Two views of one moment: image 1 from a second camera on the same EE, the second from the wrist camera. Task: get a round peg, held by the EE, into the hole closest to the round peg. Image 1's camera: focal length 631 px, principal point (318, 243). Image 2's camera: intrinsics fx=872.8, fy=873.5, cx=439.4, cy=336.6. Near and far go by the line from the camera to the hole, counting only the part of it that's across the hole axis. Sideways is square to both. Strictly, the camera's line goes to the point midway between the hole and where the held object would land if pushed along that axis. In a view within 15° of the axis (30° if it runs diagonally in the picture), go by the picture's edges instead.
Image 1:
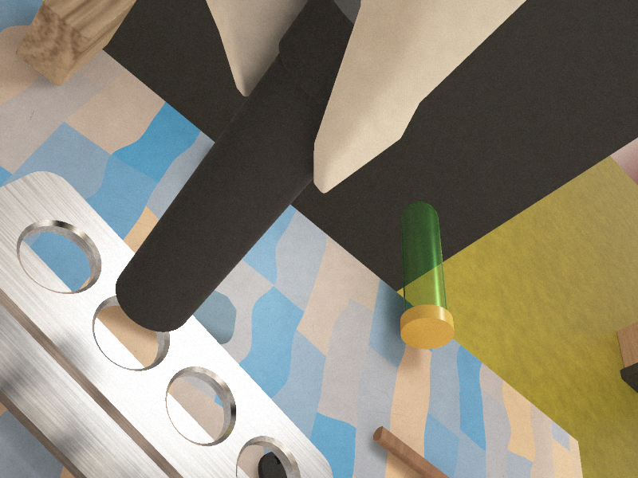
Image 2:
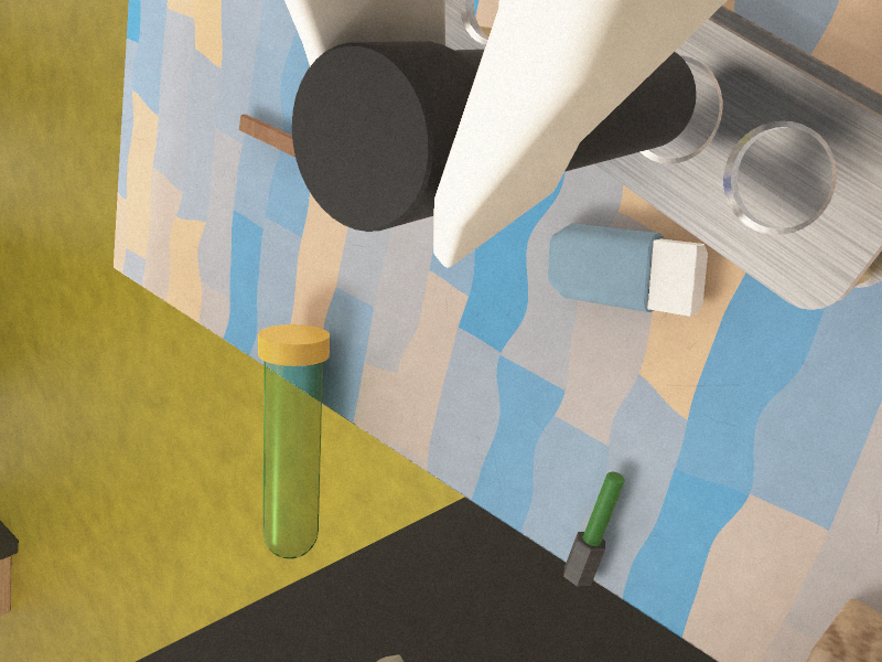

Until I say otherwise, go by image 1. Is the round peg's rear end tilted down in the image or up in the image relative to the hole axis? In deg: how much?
6° up
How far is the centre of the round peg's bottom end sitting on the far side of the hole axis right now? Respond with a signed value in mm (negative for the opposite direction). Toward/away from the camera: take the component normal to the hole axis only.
-5
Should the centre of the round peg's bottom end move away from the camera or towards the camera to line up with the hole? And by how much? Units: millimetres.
5 mm away
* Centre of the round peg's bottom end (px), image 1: (154, 297)
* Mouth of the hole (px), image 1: (132, 331)
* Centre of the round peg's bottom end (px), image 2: (646, 97)
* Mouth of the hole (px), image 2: (671, 110)
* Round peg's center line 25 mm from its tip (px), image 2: (599, 104)
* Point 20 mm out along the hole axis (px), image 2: (634, 108)
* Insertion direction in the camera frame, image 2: [0.64, -0.17, 0.75]
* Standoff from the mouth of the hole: 24 mm
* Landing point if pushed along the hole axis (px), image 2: (691, 100)
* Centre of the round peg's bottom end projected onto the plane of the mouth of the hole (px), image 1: (116, 332)
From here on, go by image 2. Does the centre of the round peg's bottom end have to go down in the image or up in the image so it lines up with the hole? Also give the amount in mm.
3 mm down
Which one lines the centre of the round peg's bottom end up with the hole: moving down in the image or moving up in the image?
Down
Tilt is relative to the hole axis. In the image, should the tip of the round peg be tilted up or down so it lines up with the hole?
down
